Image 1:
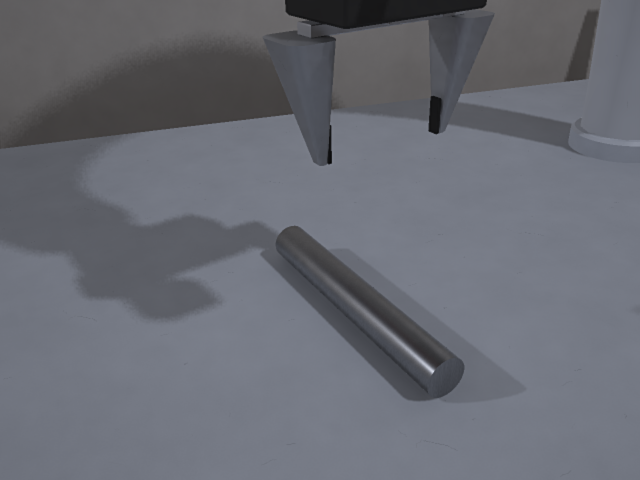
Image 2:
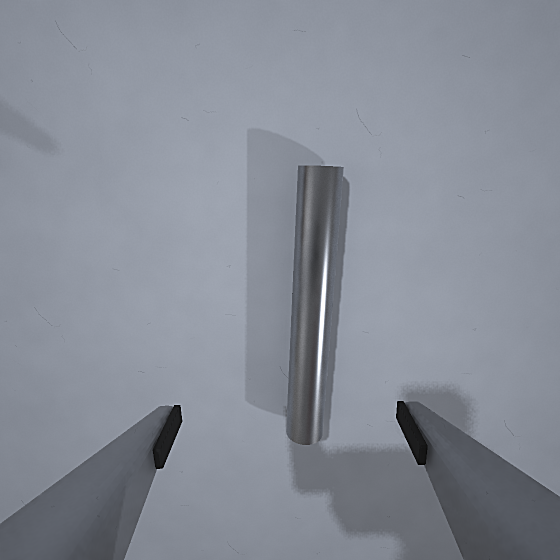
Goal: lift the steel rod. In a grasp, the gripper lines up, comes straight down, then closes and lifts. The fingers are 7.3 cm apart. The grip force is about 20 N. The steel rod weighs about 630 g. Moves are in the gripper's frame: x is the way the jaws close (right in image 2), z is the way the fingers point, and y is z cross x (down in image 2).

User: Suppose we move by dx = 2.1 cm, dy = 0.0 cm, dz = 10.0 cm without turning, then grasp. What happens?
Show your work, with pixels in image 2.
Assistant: Open fingertips: (260, 307) and (379, 305)
Their height above the table: 0.9 cm
Way in: clear.
The fingers overlap it by 1.5 cm from their tips.
Width at the pads: 2.4 cm
Once gripped, the pads press on it head-on.
Weight: about 630 g
Center of mass: (311, 314), 0.4 cm horizontally from the middle of where it's gripped
The pads can hold that.
Answer: It's held firmly, and lifts cleanly.
